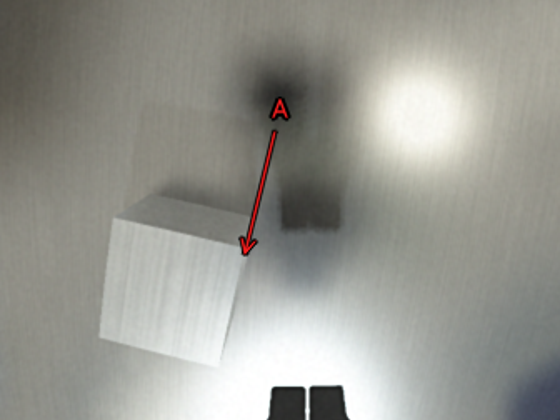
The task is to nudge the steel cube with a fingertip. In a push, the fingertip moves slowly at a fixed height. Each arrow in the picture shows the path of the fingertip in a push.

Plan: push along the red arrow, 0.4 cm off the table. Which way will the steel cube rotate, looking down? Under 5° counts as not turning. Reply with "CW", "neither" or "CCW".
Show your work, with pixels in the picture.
The push goes from (274, 131) to (245, 252).
In the picture, it goes mostly down.
The center of mass is at (180, 274). Projected to the push's height, it's at (189, 261).
The push's line passes right of the center of mass.
Pushing down, right of the center of mass, turns it clockwise.
Answer: CW
